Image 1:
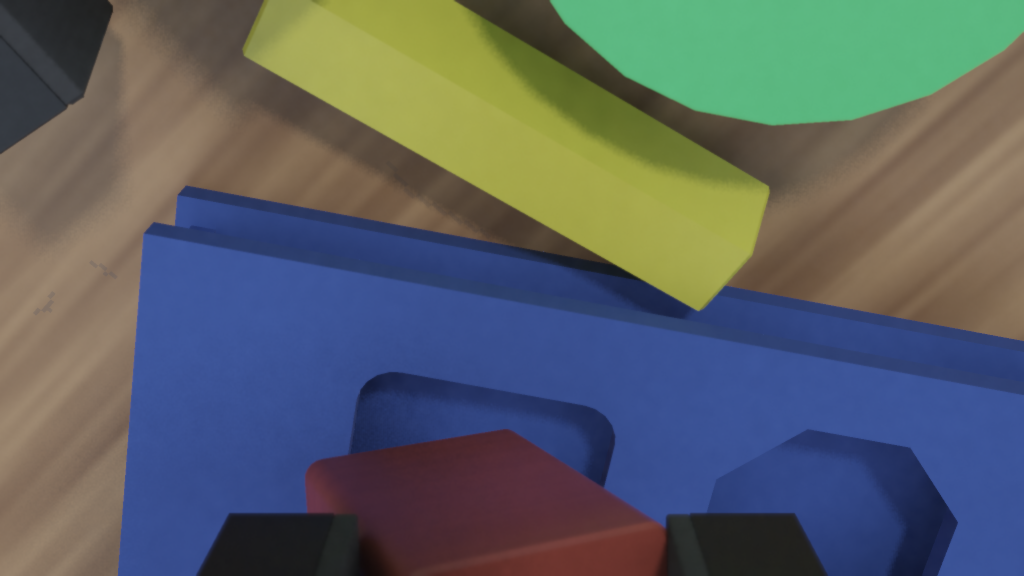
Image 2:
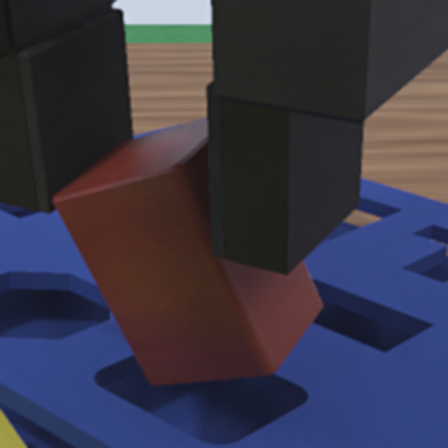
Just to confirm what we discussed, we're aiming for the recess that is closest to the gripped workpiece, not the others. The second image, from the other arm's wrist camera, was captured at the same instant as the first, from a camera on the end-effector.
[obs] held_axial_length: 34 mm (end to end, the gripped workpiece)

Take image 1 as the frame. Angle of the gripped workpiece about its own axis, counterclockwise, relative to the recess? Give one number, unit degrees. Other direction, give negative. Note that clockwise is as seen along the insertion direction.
11
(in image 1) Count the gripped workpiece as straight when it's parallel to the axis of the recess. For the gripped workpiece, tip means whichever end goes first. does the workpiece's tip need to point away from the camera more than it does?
no
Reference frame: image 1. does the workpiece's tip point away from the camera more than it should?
yes
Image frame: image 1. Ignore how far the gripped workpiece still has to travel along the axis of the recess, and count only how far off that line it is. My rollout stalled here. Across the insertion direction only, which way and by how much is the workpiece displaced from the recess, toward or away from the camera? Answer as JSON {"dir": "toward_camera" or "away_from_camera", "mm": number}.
{"dir": "away_from_camera", "mm": 1}
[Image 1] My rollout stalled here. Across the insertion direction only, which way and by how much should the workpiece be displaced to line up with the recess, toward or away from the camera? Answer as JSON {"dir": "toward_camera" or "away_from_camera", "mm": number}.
{"dir": "toward_camera", "mm": 1}
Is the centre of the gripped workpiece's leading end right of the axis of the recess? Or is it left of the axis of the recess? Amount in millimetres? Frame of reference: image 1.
Left, 6 mm
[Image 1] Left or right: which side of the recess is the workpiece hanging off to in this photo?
left
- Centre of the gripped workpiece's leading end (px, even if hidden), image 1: [419, 527]
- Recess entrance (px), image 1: [474, 481]
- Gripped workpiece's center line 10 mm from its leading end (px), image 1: [449, 558]
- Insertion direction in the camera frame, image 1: [0.03, -0.39, 0.92]
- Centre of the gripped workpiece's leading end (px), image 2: [236, 346]
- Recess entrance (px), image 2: [200, 386]
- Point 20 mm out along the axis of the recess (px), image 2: [208, 275]
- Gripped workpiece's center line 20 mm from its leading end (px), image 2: [184, 238]
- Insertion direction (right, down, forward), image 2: [-0.05, 0.88, 0.47]
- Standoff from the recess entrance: 9 mm
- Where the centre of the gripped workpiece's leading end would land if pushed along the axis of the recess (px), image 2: [232, 395]
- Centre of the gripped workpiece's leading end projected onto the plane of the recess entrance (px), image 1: [426, 485]
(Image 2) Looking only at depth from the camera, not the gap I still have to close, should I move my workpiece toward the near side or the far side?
Toward the far side.
